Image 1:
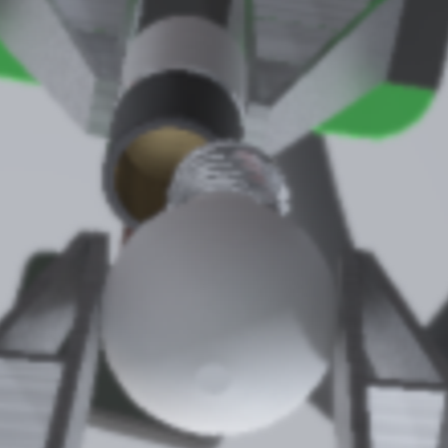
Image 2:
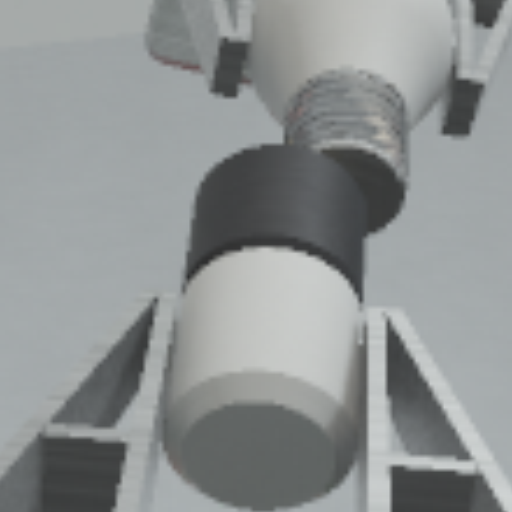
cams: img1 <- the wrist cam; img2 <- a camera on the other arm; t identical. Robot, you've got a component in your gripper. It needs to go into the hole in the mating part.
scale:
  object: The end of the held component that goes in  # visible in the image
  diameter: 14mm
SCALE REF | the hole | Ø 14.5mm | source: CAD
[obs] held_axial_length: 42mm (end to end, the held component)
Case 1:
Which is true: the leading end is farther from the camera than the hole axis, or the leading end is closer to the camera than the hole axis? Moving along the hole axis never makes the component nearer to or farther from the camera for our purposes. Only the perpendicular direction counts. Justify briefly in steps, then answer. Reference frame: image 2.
Leading end at (343, 194), hole at (279, 212)
Gap along the axis ≈ 11.4 mm
Pushed straight in, it lands at (339, 260)
Its miss has a component of 44.4 px farther from the camera
Scale that way ≈ 7.58 px/mm
Offset = 44.4 / 7.58 = 5.9 mm
So: Farther
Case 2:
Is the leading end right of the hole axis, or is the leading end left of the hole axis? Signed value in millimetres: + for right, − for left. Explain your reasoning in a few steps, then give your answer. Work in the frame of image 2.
Leading end at (343, 194), hole at (279, 212)
Gap along the axis ≈ 11.4 mm
Pushed straight in, it lands at (339, 260)
Its miss has a component of 63.1 px right
Scale that way ≈ 9.66 px/mm
Offset = 63.1 / 9.66 = 6.5 mm
So: 6.5
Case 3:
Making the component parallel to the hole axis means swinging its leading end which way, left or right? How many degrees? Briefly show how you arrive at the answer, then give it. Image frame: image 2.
Leading end at (343, 194)
30 mm back along its center line: (349, 43)
If it were straight, that would be at (351, 42)
The difference has a component of 1.1 px left
At about 8.4 px/mm, that's 1.1 / 8.4 = 0.1 mm
Its tail end leans asin(0.1 / 30) = 0° that way
So: 0°
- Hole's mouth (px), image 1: (170, 181)
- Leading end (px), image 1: (228, 191)
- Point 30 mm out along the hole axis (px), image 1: (154, 300)
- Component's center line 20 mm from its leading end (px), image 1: (221, 272)
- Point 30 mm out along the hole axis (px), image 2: (294, 50)
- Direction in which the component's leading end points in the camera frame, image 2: [-0.11, 0.68, -0.72]
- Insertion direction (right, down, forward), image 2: [-0.12, 0.69, -0.72]
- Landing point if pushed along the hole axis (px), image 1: (230, 149)
